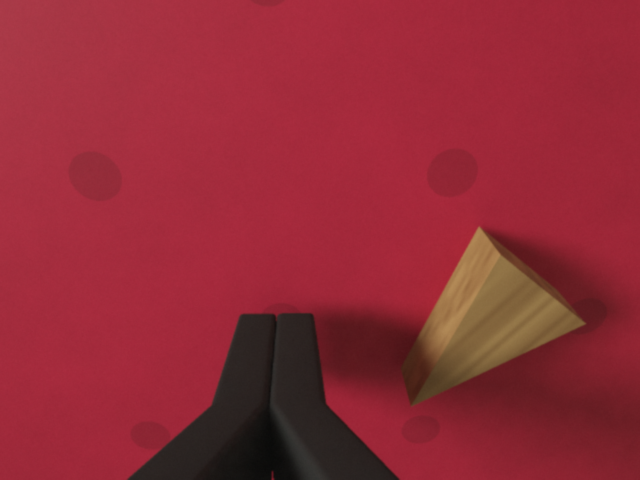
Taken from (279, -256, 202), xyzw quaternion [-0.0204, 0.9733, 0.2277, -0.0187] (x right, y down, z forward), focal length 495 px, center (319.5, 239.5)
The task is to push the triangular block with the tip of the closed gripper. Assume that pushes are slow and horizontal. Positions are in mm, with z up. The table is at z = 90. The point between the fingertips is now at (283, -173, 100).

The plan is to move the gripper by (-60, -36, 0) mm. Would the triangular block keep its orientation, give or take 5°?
No

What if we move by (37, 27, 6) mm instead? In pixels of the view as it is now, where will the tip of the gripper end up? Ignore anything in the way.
(137, 441)
